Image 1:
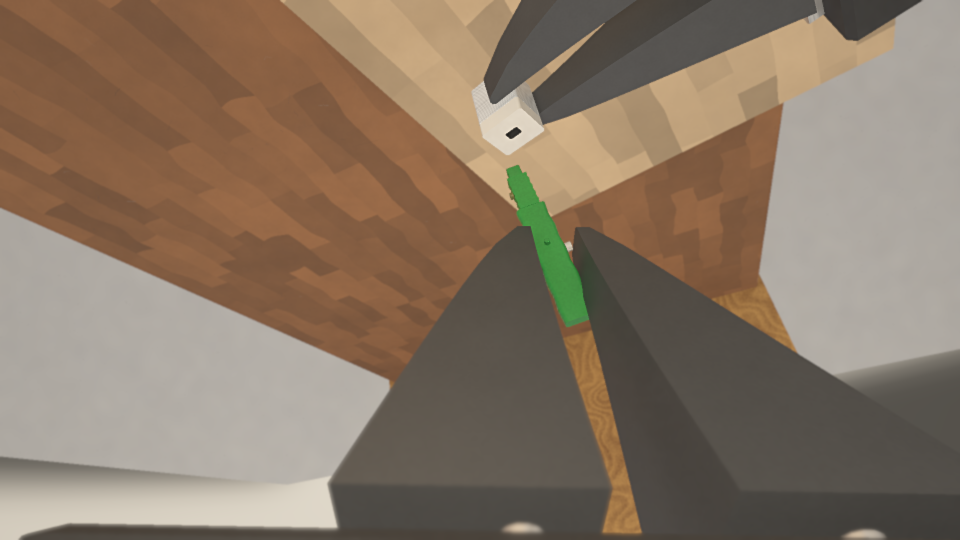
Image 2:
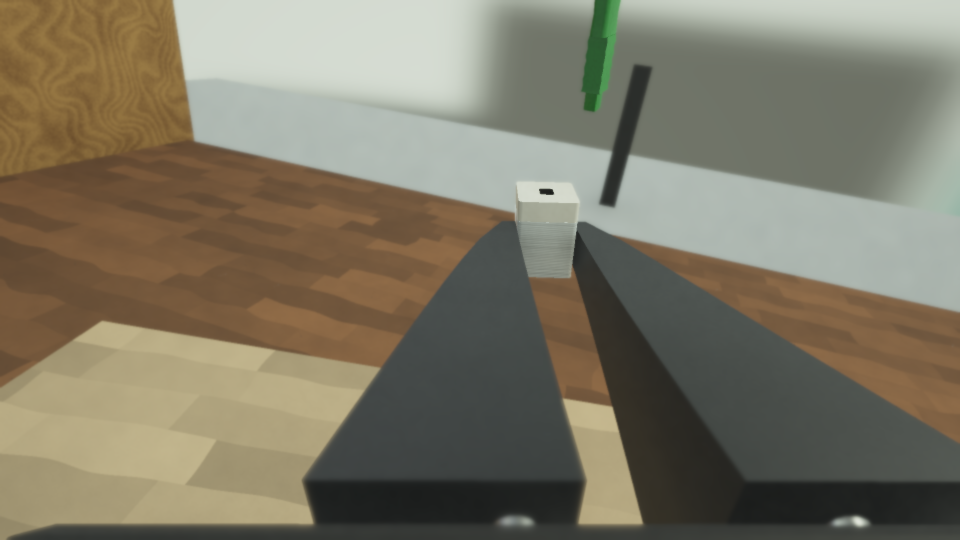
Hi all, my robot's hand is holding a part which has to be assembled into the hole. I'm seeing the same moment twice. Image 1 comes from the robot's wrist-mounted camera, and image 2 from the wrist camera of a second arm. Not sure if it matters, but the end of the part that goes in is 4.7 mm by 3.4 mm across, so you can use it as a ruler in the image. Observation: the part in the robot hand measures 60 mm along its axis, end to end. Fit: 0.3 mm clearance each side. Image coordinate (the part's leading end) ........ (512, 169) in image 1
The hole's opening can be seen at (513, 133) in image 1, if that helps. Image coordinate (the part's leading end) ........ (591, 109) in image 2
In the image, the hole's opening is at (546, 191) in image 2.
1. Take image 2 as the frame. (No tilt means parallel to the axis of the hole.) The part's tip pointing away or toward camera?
away
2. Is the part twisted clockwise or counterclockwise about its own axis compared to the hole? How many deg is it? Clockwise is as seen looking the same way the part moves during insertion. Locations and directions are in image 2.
clockwise, 29°
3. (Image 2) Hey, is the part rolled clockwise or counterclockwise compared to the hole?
clockwise
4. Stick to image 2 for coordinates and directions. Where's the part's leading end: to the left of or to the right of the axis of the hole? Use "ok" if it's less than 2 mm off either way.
right
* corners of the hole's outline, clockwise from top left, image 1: (505, 134), (516, 126), (522, 131), (511, 139)
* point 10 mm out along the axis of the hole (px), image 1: (519, 152)
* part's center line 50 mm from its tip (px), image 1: (567, 290)
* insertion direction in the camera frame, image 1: [-0.19, -0.87, 0.45]
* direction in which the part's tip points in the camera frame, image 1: [-0.28, -0.81, 0.52]
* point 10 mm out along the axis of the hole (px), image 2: (549, 158)
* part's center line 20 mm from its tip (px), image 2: (604, 26)
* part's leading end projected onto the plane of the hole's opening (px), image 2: (581, 192)
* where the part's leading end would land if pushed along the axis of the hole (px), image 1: (498, 119)
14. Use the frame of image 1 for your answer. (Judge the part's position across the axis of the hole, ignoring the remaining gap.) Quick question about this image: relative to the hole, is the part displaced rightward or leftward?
It's displaced leftward.
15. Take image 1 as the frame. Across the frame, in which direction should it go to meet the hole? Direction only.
right
